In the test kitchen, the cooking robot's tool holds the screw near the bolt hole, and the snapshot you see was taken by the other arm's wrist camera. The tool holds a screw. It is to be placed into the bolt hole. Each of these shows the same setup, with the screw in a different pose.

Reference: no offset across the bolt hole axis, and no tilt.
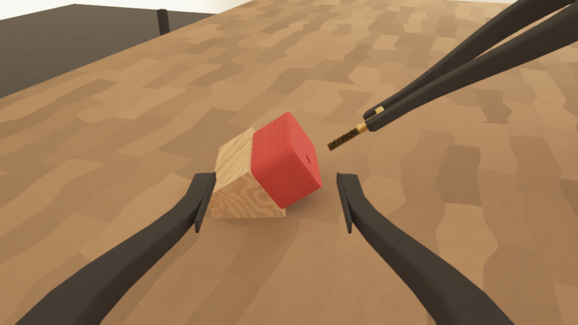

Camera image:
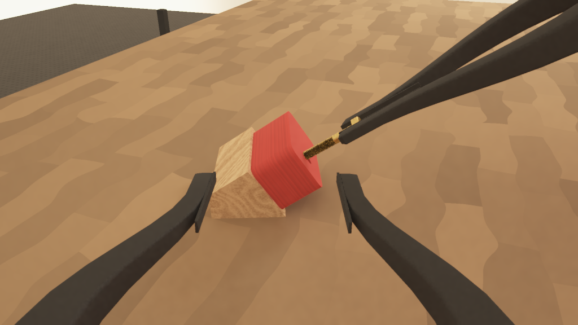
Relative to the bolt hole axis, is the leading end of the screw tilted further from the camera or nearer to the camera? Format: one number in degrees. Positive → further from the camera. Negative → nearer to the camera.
7.9
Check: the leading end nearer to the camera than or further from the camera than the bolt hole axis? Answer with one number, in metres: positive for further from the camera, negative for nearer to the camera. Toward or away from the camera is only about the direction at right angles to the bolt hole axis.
-0.0040

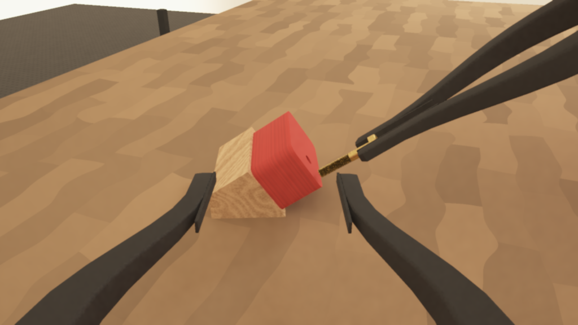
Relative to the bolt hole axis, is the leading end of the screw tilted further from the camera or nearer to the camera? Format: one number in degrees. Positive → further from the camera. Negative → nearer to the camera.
4.9
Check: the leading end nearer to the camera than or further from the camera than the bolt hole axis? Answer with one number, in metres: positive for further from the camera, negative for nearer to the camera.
-0.0049

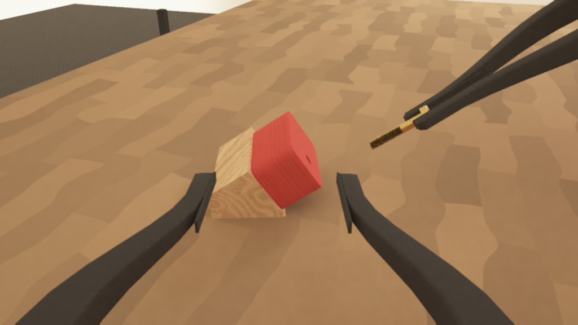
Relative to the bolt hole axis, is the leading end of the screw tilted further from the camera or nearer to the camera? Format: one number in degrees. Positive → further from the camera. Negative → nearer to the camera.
8.7
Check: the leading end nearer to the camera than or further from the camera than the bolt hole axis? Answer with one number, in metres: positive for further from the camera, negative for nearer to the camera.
0.0035
